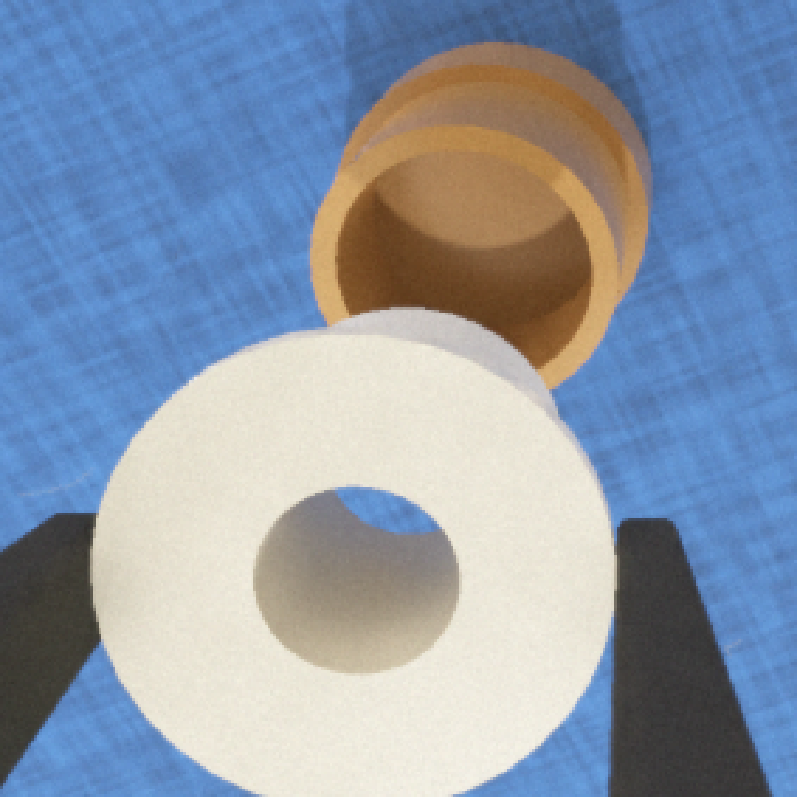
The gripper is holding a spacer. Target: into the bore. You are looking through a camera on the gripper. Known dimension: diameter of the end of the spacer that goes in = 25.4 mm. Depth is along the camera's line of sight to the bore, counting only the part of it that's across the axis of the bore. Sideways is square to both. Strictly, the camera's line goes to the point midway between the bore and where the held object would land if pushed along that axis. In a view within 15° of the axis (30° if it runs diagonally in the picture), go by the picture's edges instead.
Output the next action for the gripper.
Swing the spacer's tail end 9.3° to the far side, pivoting on its leading end. Shift the spacer 0.0025 m left and 0.0026 m to the near side. Then push it straight in.
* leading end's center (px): [410, 457]
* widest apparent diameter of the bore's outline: 259 px
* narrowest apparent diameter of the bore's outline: 232 px
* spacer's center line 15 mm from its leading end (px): [378, 533]
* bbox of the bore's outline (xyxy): [336, 150, 591, 386]
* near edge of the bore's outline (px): [514, 162]
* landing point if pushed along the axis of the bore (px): [477, 302]
